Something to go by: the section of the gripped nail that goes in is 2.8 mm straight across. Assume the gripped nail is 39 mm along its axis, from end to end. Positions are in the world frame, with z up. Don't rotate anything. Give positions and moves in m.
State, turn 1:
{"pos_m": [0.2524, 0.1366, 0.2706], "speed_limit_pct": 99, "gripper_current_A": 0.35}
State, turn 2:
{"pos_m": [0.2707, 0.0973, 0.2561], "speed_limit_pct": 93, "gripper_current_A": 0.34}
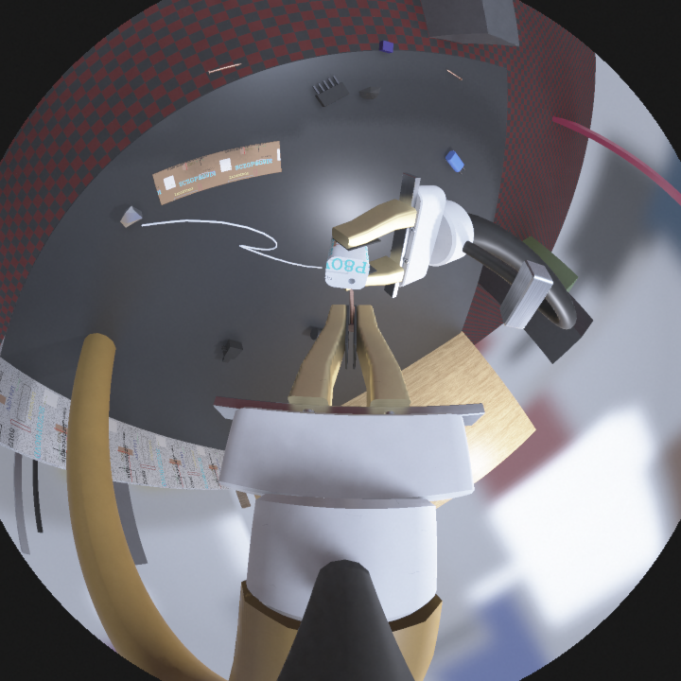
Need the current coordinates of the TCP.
[0.2707, 0.0973, 0.2561]
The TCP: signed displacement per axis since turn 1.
[0.0183, -0.0393, -0.0145]
